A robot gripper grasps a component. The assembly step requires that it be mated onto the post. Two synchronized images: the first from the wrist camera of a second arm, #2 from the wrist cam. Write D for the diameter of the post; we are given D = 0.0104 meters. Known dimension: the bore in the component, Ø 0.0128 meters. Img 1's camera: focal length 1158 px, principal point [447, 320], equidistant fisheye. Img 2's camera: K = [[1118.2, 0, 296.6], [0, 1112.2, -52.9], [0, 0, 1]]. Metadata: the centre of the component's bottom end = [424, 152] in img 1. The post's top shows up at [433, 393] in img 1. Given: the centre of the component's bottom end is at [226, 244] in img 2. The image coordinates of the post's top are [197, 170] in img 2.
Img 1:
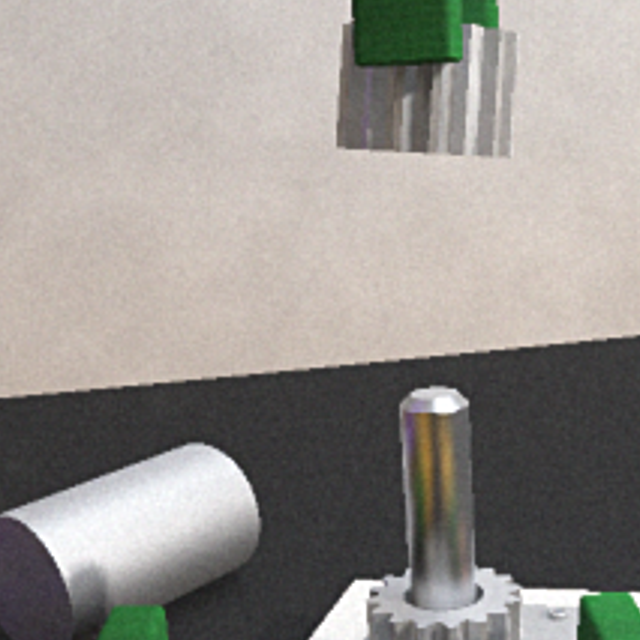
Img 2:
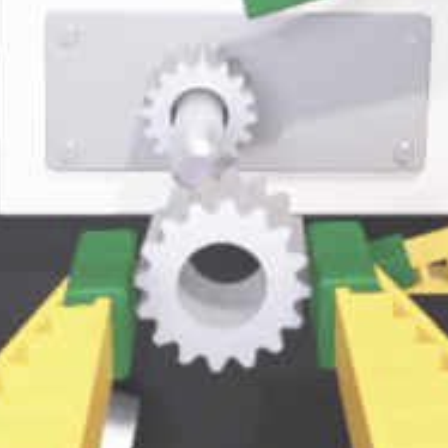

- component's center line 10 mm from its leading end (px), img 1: [428, 81]
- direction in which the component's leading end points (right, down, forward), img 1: [-0.06, 0.99, 0.15]
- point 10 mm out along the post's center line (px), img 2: [196, 190]
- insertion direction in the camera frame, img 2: [-0.07, -0.17, 0.98]
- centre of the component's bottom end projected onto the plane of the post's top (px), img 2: [224, 162]
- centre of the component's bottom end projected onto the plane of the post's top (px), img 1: [436, 402]
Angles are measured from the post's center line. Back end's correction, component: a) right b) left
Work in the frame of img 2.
a
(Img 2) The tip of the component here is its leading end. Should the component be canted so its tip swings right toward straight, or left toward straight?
Left
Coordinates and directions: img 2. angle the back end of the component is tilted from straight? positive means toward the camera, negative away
+5.5°
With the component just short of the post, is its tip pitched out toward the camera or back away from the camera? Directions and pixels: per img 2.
Back away from the camera
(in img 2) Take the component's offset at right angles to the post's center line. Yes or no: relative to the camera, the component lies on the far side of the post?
No
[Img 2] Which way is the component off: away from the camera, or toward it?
toward
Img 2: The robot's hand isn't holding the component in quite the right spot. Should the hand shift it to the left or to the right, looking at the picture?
It should shift it to the left.
